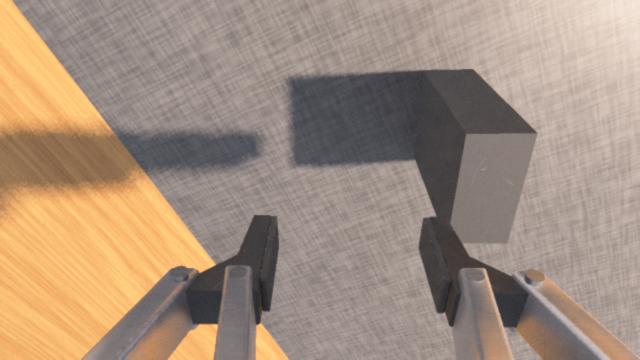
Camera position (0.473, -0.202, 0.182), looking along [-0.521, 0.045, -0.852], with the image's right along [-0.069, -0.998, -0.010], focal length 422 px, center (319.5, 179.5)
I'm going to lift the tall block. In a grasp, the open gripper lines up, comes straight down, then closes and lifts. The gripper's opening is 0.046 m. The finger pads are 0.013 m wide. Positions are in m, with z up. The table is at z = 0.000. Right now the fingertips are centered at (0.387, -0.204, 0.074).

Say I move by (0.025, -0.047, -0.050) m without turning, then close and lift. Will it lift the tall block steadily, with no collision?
Yes
